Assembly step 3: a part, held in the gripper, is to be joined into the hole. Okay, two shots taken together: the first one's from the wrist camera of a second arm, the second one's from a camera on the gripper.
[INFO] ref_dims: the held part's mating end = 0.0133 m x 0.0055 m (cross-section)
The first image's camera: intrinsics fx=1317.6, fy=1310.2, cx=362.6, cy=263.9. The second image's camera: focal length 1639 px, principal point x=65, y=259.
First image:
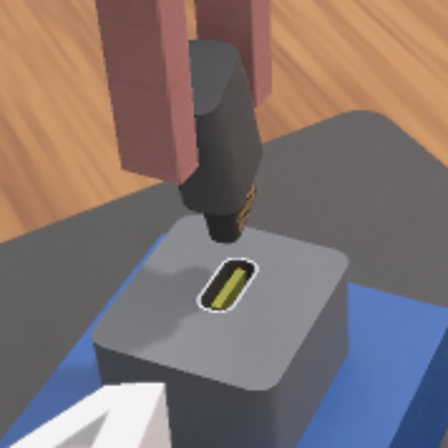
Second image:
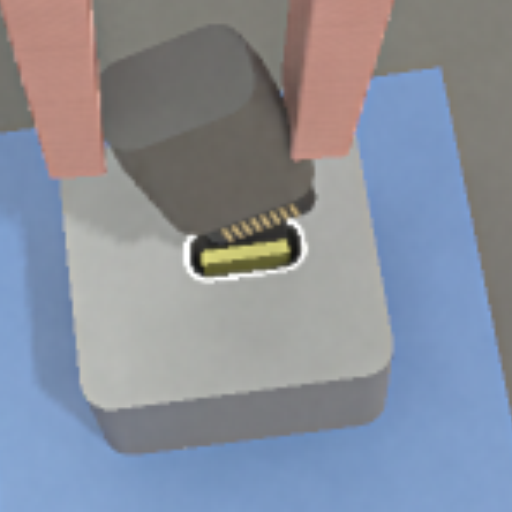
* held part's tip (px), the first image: x=233, y=213
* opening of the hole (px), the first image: x=228, y=284
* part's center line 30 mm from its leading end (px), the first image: x=201, y=92
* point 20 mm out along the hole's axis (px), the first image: x=220, y=197
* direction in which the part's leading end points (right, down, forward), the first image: [0.09, 0.60, 0.80]
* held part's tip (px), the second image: x=259, y=208
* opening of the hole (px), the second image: x=244, y=249
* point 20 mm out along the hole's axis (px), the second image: x=237, y=185
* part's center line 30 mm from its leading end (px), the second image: x=182, y=101
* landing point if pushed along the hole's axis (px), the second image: x=263, y=255
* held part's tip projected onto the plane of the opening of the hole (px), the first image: x=238, y=278

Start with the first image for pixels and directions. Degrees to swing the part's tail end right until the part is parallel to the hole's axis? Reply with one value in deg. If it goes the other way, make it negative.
6

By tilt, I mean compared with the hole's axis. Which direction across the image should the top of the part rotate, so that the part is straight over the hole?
Right

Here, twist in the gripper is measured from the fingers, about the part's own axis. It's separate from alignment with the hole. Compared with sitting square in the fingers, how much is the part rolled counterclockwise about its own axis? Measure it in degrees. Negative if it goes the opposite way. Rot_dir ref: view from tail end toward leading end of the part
10

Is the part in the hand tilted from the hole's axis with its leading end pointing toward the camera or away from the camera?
away

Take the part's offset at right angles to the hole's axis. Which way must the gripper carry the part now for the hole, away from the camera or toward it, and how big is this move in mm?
Toward the camera, 1 mm.

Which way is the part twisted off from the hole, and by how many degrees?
Counterclockwise, 8°

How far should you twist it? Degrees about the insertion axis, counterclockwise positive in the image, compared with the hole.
-8
